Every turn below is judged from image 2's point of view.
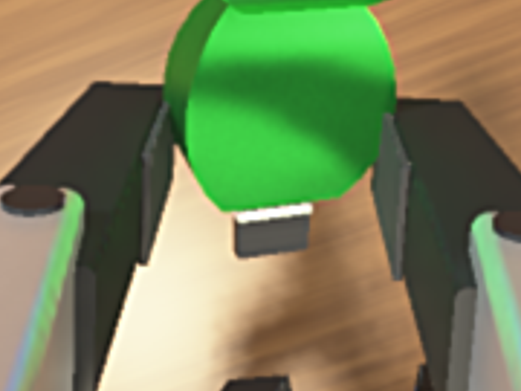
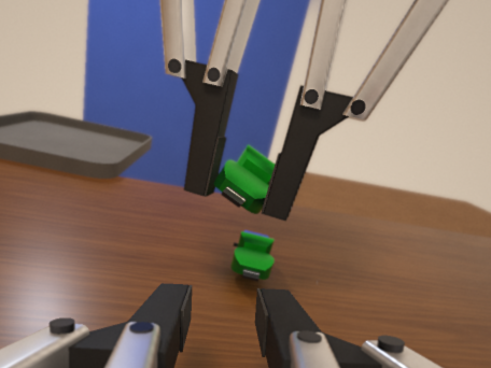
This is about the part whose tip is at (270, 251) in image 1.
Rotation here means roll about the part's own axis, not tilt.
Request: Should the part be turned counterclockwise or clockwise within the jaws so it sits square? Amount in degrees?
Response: counterclockwise, 20.5°
